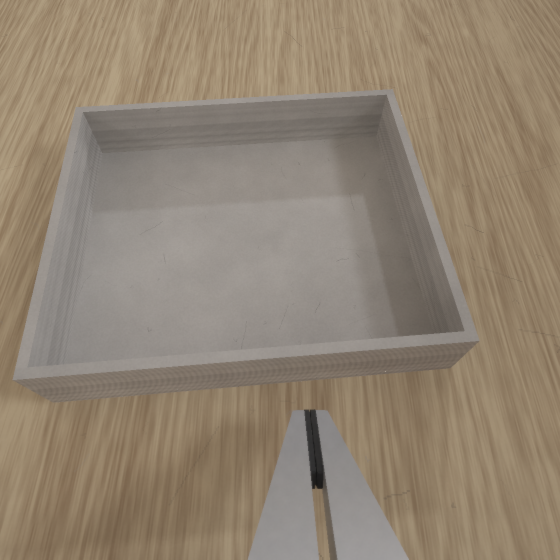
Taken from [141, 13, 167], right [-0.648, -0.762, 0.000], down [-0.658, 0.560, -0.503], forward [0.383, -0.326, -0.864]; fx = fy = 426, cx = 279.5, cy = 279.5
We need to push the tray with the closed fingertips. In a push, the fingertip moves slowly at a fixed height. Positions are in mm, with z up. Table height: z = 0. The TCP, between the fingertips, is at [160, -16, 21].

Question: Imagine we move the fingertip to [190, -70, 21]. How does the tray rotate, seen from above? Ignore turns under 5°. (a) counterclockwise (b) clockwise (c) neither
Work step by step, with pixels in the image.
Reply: The push goes from [309, 416] to [358, 266].
In the image, it goes mostly up.
The center of mass is at [246, 233]. Projected to the push's height, it's at [244, 216].
The push's line passes right of the center of mass.
Pushing up, right of the center of mass, turns it counterclockwise.
Answer: a

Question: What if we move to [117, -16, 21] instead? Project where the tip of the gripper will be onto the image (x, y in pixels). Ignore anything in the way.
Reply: [406, 529]

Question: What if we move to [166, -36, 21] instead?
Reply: [339, 365]

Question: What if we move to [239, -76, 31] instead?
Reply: [289, 174]
